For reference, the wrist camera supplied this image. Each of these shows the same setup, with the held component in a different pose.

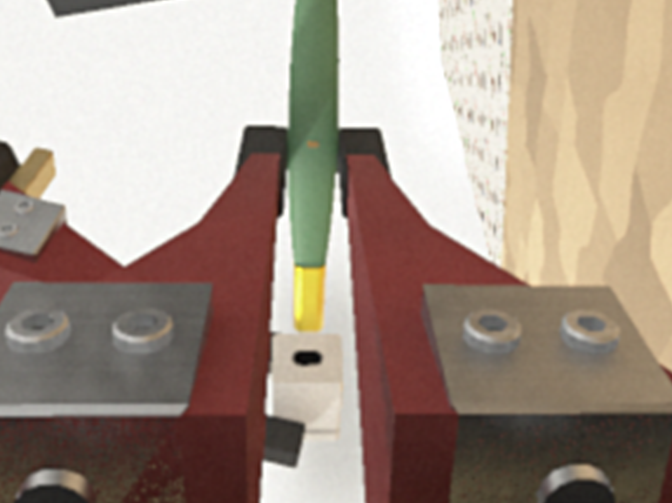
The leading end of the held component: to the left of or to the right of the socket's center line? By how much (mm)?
0.0 mm

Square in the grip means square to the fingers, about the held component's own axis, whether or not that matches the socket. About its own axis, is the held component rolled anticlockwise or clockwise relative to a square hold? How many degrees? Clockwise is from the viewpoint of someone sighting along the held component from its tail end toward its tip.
0.0°

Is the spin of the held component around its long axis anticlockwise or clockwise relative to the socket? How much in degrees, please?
0.0°

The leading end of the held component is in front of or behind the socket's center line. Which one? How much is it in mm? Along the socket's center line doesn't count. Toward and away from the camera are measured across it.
0.0 mm
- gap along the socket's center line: 10.9 mm

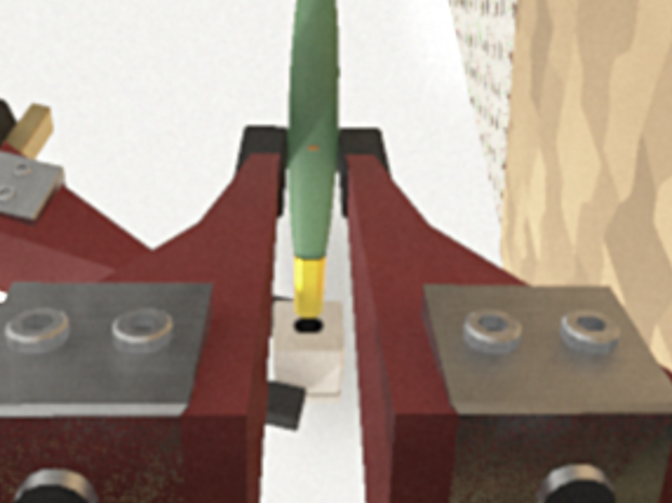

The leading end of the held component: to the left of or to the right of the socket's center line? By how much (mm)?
0.1 mm left

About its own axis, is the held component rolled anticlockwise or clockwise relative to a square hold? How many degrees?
0.0°

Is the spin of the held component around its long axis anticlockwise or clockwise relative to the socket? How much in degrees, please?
0.0°

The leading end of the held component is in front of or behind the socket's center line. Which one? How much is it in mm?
0.1 mm behind
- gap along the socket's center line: 5.9 mm

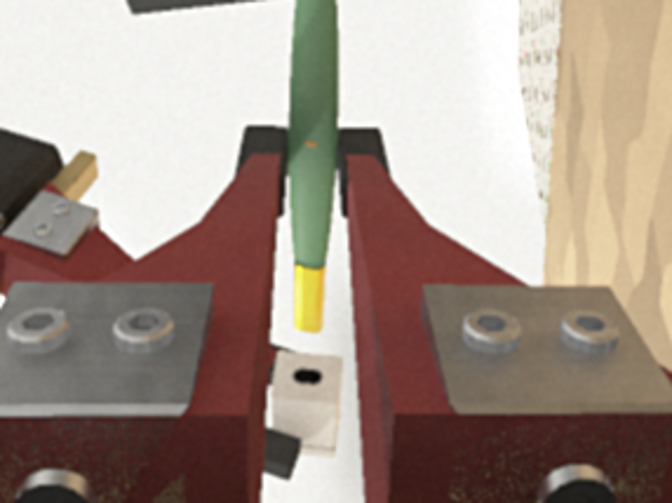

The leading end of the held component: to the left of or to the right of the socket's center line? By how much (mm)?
0.1 mm left

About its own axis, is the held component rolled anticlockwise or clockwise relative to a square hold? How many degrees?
12.7° clockwise

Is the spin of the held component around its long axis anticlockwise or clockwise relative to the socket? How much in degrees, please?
6.3° clockwise

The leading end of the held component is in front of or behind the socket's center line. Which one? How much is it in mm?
1.6 mm in front
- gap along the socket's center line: 19.8 mm

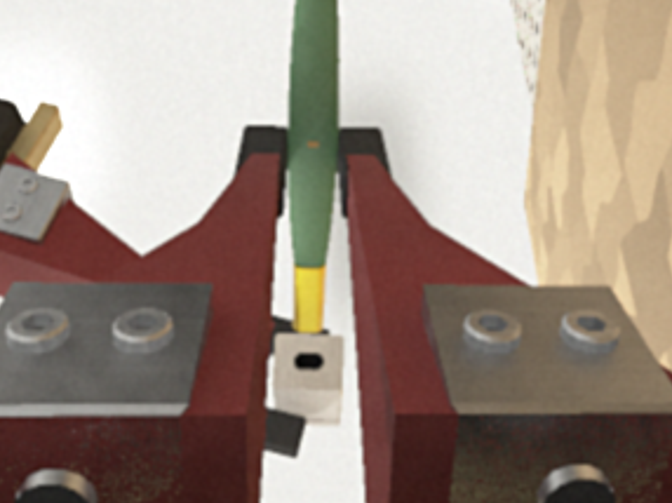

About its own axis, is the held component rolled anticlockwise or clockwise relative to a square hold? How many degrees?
0.0°

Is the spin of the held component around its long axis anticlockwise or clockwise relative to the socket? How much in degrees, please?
2.4° anticlockwise

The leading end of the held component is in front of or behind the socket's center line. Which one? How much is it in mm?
2.6 mm behind
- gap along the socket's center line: 12.0 mm

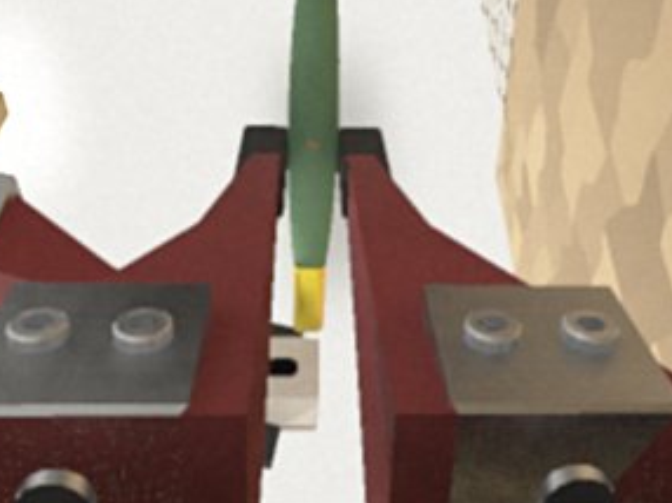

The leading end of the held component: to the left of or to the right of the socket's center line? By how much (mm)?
5.1 mm right

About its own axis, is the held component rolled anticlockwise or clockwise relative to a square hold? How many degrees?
0.0°

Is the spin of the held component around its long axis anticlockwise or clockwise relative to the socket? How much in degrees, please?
0.0°

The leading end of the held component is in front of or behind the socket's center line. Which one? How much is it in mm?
8.6 mm behind
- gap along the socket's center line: 0.6 mm

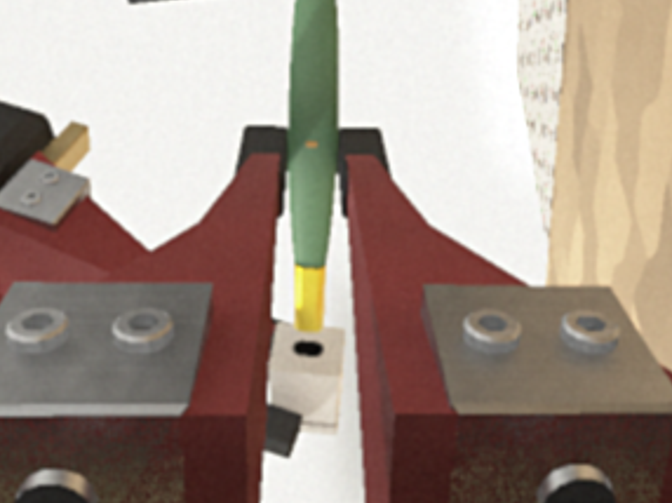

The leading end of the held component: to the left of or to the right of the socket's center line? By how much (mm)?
0.0 mm

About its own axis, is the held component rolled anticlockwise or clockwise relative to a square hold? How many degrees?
6.3° clockwise

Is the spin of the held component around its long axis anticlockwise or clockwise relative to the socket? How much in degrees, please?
0.0°

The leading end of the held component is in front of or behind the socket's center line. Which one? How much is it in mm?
0.0 mm
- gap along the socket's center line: 7.8 mm

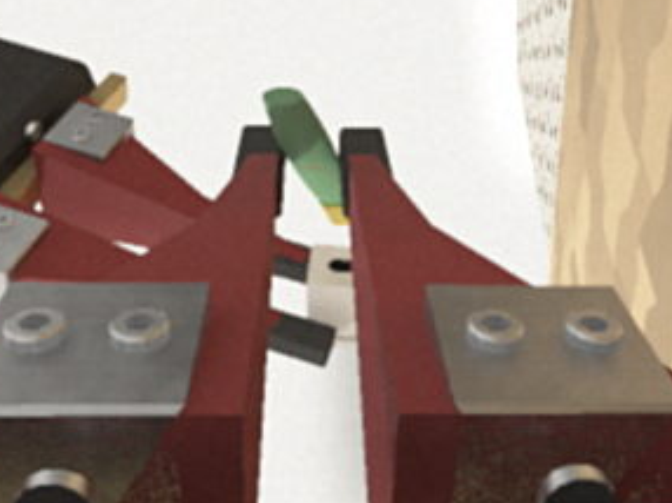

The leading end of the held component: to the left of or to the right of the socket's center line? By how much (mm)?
0.6 mm left

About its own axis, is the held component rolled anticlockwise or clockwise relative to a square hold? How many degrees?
0.6° clockwise

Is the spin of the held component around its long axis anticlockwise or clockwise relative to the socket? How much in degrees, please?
3.0° anticlockwise

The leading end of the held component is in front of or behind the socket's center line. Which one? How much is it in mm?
4.2 mm behind
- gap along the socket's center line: 11.3 mm

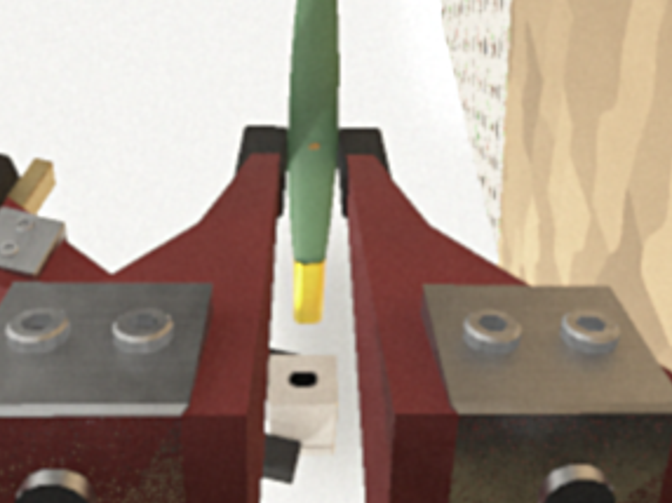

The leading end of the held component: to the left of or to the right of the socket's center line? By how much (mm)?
0.7 mm right

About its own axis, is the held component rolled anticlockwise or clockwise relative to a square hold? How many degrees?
4.9° anticlockwise

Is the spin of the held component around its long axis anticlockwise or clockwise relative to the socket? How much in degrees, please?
4.9° anticlockwise

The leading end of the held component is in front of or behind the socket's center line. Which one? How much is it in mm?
3.4 mm behind
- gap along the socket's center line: 17.7 mm
